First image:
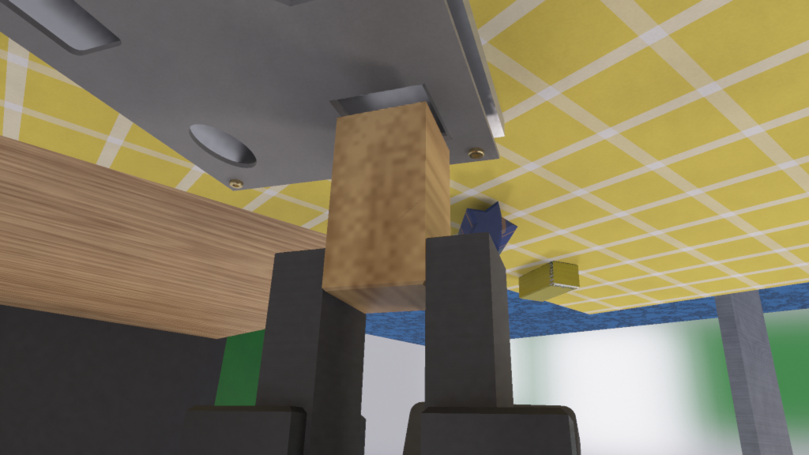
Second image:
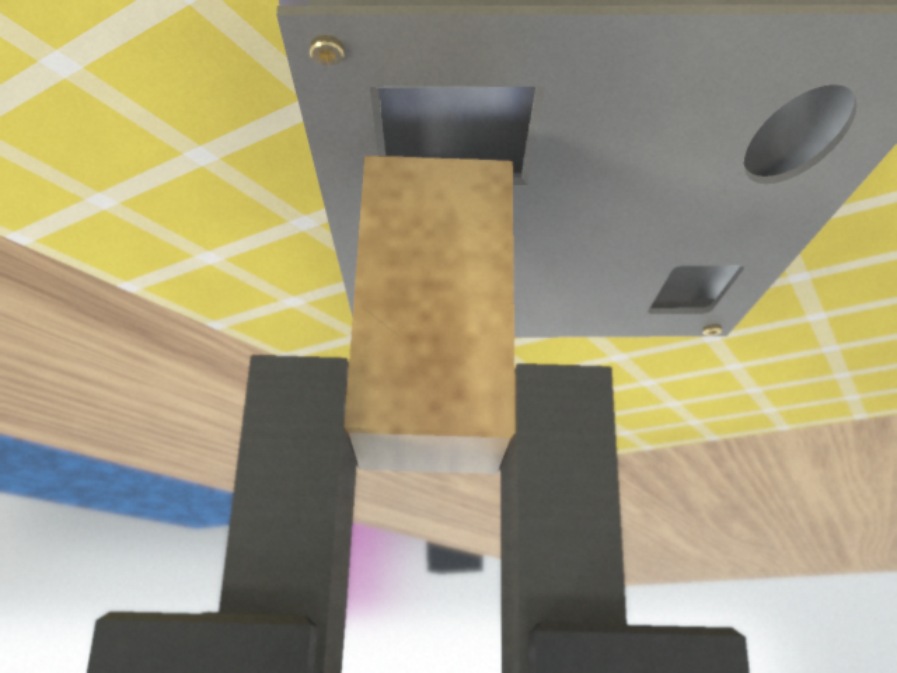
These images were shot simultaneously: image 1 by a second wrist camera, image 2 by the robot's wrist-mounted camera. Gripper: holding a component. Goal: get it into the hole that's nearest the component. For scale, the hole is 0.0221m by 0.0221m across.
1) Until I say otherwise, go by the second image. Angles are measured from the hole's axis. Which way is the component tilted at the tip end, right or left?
Right
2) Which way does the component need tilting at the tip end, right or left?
Left
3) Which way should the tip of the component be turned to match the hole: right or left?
Left
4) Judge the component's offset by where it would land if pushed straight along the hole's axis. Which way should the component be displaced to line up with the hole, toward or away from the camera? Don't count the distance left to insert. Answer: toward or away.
toward
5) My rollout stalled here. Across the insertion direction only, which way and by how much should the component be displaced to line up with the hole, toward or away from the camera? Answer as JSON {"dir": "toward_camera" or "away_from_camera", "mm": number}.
{"dir": "toward_camera", "mm": 5}
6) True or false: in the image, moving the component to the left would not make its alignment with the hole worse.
False
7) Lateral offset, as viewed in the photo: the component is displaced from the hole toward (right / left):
Left
